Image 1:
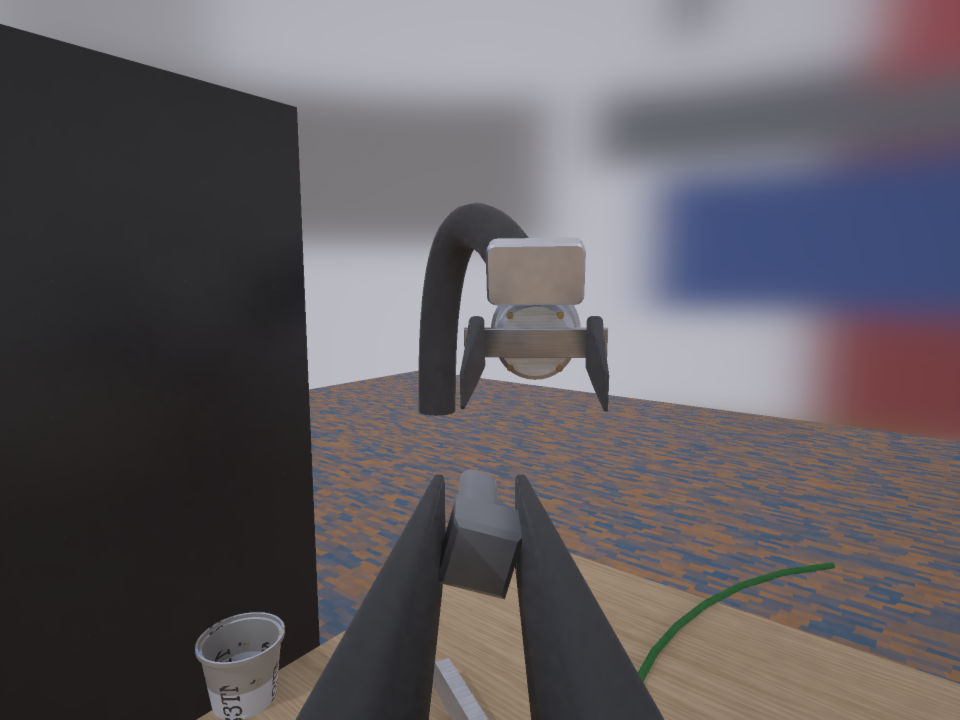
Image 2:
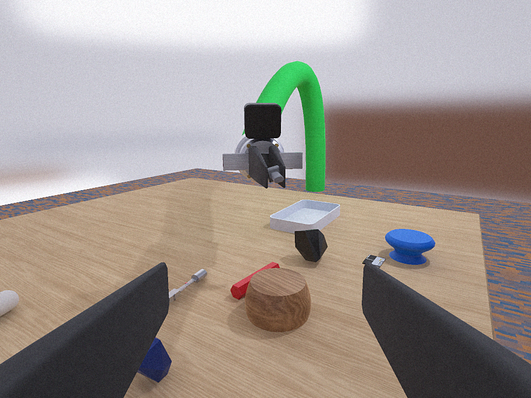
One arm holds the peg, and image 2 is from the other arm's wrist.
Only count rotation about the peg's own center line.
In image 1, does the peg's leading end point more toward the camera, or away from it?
away
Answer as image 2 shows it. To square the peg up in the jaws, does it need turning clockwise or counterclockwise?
clockwise
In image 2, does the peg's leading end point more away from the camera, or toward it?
toward
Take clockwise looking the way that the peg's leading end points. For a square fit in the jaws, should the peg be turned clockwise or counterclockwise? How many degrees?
16° counterclockwise
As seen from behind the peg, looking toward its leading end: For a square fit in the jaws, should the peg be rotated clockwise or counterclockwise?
counterclockwise
